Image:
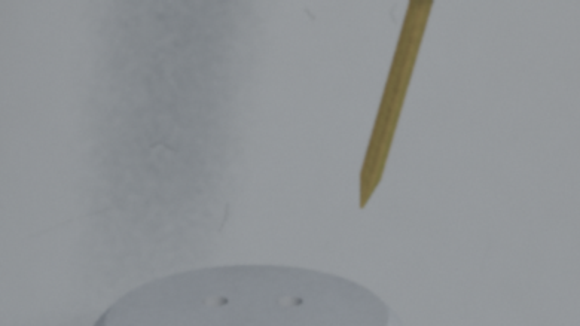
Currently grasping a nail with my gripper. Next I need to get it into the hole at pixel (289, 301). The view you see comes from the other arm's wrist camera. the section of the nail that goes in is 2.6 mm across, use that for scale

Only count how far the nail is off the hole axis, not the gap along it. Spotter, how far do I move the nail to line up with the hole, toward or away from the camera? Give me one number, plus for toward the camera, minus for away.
+2.8 mm

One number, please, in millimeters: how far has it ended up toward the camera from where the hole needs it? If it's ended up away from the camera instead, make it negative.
-2.8 mm

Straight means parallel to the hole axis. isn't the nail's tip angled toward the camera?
yes

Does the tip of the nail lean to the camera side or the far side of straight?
It leans to the camera side, by 4.0°.

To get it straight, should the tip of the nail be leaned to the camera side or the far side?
Lean it 4.0° to the far side.

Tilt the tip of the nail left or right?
Right

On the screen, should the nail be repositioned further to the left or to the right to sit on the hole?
It should be repositioned further to the left.

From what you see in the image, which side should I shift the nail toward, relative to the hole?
The left

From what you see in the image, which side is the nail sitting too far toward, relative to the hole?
The right
